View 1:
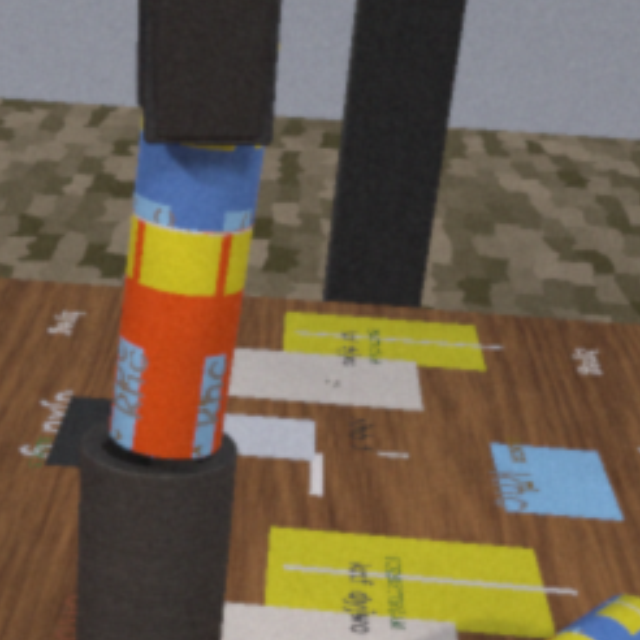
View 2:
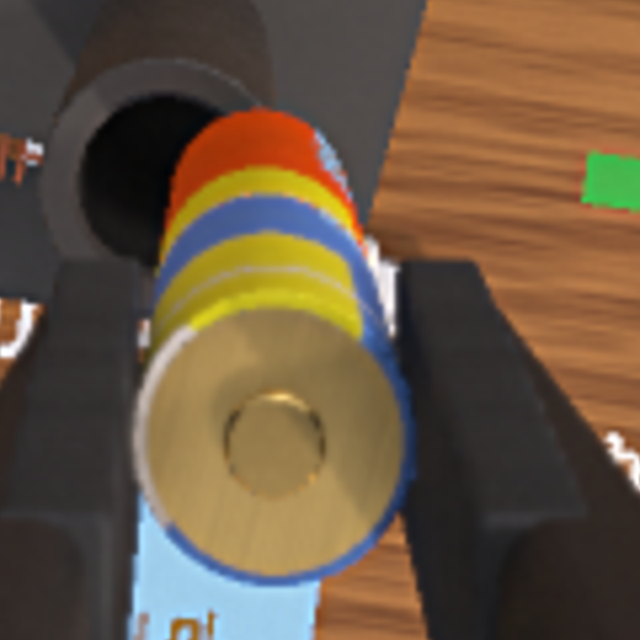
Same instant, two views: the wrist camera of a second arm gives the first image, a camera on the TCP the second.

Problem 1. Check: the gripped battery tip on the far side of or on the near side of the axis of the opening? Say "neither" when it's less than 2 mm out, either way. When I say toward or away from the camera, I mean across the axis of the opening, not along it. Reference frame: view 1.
Near side

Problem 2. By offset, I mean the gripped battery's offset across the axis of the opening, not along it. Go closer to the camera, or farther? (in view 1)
Farther.

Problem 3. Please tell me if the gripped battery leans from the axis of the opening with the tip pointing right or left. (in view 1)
Left

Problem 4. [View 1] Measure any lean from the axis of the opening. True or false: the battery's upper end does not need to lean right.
true

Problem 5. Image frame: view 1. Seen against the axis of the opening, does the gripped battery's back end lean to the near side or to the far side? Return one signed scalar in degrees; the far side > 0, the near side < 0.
1
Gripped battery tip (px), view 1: (165, 438)
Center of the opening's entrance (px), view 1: (159, 443)
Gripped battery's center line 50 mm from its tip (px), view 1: (200, 160)
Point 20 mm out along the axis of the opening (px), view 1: (164, 344)
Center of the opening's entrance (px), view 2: (163, 185)
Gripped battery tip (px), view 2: (259, 198)
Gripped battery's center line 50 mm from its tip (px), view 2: (268, 344)
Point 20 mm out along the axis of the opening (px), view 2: (156, 241)
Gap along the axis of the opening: 6 mm
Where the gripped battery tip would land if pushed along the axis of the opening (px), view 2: (258, 183)
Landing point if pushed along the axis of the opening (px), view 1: (163, 467)

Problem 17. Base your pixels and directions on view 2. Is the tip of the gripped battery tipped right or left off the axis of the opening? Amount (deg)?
Right, 1°

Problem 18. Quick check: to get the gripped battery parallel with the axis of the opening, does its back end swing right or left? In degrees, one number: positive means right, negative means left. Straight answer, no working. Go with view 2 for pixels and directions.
1
